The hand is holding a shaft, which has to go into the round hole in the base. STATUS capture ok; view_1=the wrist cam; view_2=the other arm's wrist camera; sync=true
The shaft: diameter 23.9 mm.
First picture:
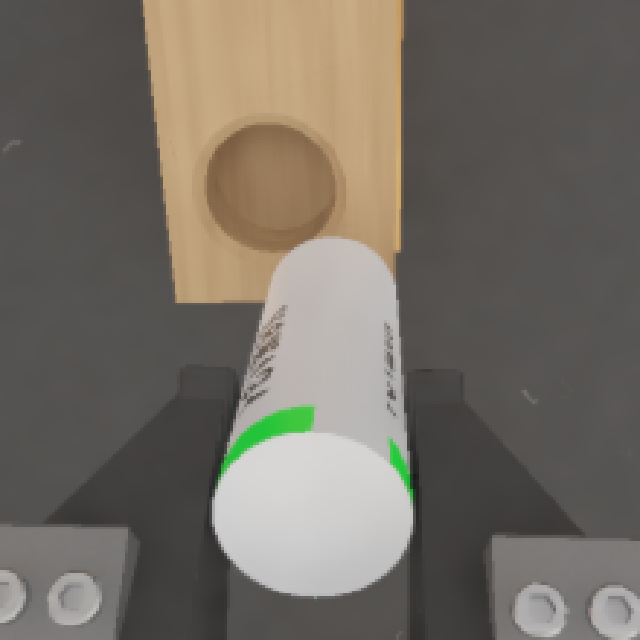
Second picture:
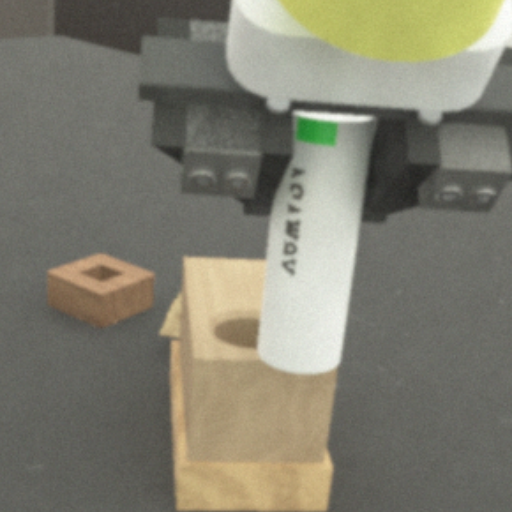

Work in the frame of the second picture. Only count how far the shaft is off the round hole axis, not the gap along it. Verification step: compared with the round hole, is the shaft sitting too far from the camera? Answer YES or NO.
NO
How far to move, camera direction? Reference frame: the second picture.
17.6 mm away from the camera.
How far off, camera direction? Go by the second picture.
17.6 mm too close to the camera.
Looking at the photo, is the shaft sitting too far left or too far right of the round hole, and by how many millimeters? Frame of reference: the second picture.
Too far right, 14.3 mm
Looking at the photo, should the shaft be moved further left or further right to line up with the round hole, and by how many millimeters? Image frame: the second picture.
Further left, 14.3 mm
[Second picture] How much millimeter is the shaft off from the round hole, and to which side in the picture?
14.3 mm to the right
